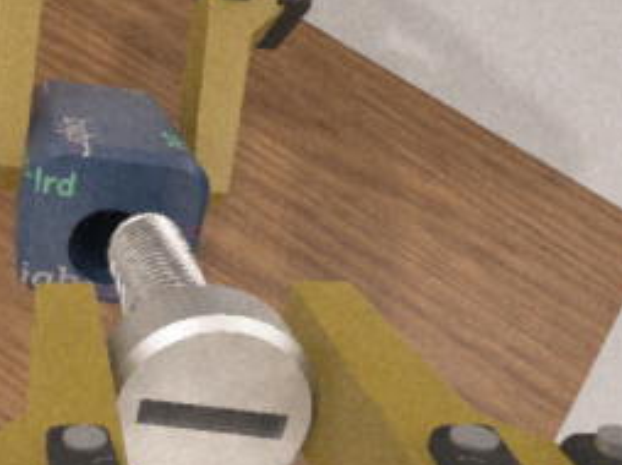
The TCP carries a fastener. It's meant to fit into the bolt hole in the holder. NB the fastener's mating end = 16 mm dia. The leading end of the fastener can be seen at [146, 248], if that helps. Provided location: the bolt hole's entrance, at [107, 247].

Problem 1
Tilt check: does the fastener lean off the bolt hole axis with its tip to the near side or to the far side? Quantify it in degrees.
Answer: far side, 1°

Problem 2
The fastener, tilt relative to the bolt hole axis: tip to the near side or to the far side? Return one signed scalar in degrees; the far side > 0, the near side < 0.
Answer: 1

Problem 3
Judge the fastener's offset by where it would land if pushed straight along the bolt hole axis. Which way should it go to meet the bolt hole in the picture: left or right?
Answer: Left

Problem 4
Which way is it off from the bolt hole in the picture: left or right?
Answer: Right

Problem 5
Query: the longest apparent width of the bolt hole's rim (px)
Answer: 81 px

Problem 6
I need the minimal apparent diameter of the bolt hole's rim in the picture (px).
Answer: 75 px

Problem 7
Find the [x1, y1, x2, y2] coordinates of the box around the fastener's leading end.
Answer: [111, 215, 181, 281]

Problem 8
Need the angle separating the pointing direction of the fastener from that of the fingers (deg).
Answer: 1°

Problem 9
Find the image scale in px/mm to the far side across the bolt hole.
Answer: 4.3

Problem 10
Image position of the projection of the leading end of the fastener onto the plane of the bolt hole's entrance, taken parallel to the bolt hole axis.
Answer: [141, 236]
